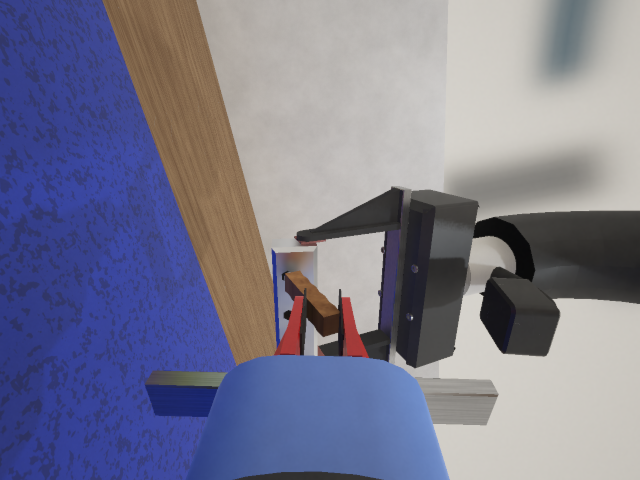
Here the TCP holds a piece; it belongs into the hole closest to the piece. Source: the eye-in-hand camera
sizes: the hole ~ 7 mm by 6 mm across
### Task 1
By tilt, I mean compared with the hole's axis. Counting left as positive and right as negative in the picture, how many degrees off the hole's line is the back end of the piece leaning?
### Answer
-20°
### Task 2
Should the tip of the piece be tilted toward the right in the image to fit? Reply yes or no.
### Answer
yes
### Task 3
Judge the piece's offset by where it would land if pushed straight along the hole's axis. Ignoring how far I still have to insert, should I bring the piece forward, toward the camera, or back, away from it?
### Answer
I should bring it back.
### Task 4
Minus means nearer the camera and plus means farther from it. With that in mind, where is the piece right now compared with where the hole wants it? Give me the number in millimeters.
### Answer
-1.6 mm
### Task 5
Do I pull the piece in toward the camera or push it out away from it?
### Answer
Push it out away from the camera, 1.6 mm.
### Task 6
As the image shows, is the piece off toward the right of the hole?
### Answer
Yes
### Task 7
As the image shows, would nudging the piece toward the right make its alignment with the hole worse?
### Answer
Yes
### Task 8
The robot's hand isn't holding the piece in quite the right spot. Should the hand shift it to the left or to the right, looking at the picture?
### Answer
It should shift it to the left.
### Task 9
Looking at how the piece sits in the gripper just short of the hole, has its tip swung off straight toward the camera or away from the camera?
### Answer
Its tip has swung 2° toward the camera.
